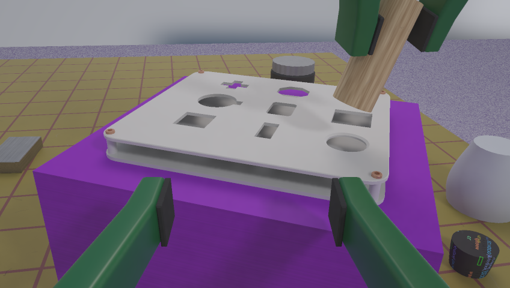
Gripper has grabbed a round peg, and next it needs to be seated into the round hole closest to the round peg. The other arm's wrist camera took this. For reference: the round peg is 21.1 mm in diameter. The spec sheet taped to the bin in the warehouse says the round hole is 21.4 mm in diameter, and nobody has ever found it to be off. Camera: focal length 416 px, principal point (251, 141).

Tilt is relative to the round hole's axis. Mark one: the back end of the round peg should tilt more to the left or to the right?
left

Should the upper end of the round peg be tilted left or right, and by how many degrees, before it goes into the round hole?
Left, 17 degrees

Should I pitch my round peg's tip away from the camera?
Yes.

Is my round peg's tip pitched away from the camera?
No.

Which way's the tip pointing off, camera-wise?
Toward the camera.
